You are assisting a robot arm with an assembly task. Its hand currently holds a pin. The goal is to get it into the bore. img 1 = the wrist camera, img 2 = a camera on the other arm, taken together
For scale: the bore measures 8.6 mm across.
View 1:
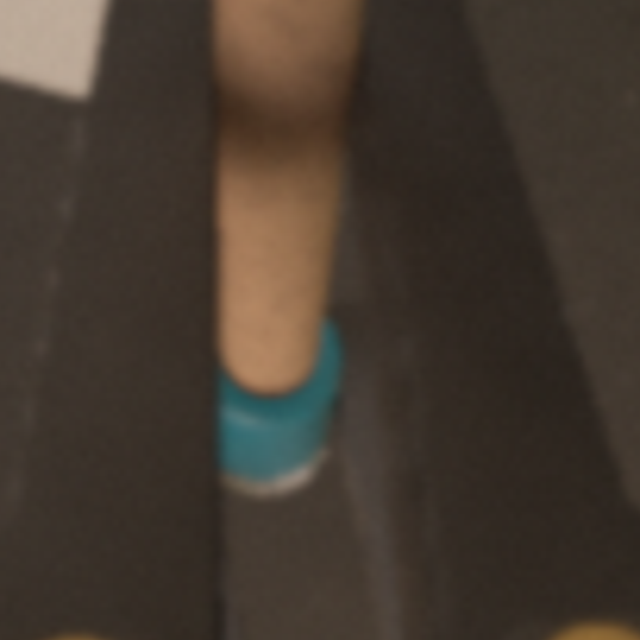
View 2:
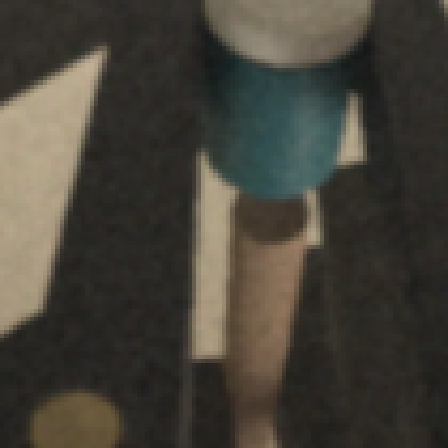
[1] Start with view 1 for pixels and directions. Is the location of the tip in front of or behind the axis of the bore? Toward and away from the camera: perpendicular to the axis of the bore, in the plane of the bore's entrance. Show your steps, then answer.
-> View 1: tip at x=271, y=345, bore at x=268, y=354
View 2: tip at x=271, y=211, bore at x=270, y=142
Let g be the gap along the axis, d the offset away from view 1's camera, and s the offset to the right in view 1
s ≈ 0.1 mm
In view 1 it looks 0.8 mm out along the axis: 0.35 g + 0.94 d = 0.8
In view 2 it looks 7.0 mm out along the axis: 0.59 g - 0.74 d + 0.32 s = 7.0
Solving: g = 8.8 mm, d = -2.4 mm
So: In front
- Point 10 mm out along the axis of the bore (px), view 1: x=272, y=314
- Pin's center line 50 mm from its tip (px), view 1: x=287, y=33
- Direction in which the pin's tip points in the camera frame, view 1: [0.03, 0.51, 0.86]
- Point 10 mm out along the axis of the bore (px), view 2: x=264, y=198
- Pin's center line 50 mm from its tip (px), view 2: x=249, y=393
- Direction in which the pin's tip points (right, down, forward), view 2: [0.04, -0.66, -0.75]
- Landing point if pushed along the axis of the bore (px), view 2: x=277, y=162
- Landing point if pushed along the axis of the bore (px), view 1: x=268, y=379
